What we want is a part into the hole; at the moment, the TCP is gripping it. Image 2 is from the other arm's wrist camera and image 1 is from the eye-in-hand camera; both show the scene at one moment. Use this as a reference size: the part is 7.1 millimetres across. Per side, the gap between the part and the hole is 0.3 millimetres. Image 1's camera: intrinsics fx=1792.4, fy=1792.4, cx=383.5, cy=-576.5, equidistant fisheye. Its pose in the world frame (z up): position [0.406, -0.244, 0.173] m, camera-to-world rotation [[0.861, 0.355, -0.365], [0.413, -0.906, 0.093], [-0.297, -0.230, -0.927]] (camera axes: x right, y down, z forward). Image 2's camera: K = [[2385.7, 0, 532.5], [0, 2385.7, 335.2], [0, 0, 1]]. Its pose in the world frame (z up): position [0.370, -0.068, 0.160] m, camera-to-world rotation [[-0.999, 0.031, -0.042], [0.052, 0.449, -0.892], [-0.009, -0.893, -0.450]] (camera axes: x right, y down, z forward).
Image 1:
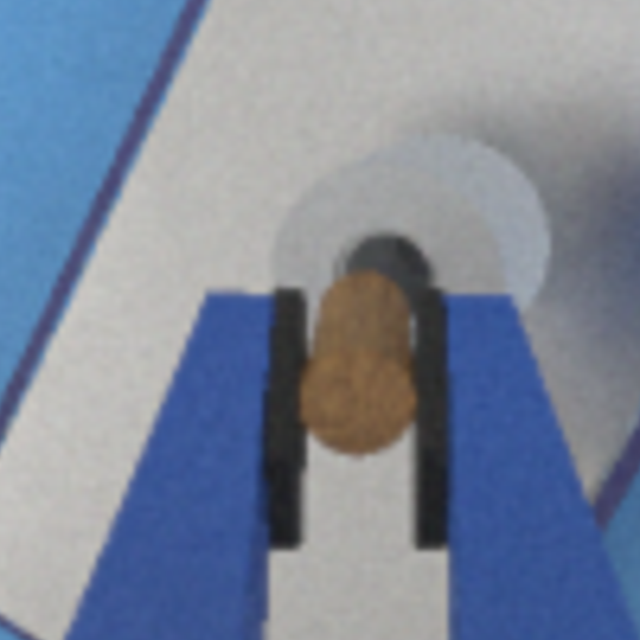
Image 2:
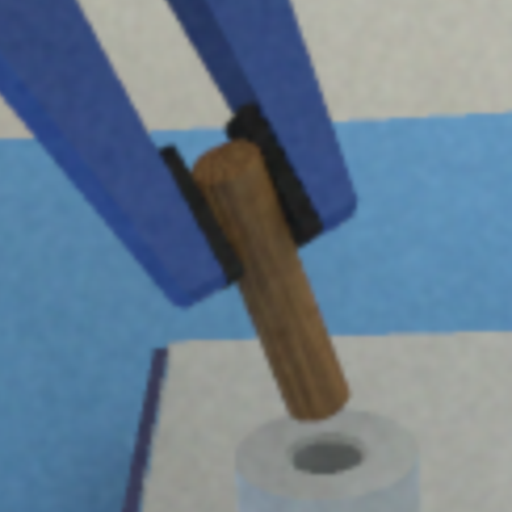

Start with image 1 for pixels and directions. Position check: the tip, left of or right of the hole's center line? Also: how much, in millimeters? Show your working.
Tip at (363, 314), hole at (385, 279)
Gap along the axis ≈ 5.7 mm
Pushed straight in, it lands at (384, 298)
Its miss has a component of 0.8 px left
Scale that way ≈ 11.81 px/mm
Offset = 0.8 / 11.81 = 0.1 mm
Answer: left, 0.1 mm
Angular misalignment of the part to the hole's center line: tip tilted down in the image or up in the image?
down
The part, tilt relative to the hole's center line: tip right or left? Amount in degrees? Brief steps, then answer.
Tip at (363, 314)
30 mm back along its center line: (357, 396)
If it were straight, that would be at (216, 419)
The difference has a component of 134.4 px right
At about 15.11 px/mm, that's 134.4 / 15.11 = 8.9 mm
Its back end leans asin(8.9 / 30) = 17° that way, so its tip points left
Answer: left, 17°
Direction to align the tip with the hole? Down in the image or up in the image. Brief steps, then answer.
Tip at (363, 314), hole at (385, 279)
Gap along the axis ≈ 5.7 mm
Pushed straight in, it lands at (384, 298)
Its miss has a component of 18.6 px down in the image
Scale that way ≈ 11.52 px/mm
Offset = 18.6 / 11.52 = 1.6 mm
Answer: up
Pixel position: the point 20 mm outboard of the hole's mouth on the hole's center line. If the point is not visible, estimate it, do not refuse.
(301, 338)
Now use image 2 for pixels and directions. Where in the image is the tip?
(318, 400)
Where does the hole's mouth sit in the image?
(326, 453)
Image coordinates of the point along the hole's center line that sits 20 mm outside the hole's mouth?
(317, 286)
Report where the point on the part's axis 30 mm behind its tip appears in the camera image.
(231, 178)
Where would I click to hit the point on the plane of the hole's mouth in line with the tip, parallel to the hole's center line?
(321, 446)
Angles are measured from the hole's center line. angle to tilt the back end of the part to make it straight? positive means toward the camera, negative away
-11°
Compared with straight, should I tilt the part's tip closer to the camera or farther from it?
Closer to the camera.
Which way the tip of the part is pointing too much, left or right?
It points too much to the right.
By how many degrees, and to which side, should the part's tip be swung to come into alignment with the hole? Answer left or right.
14 degrees, left
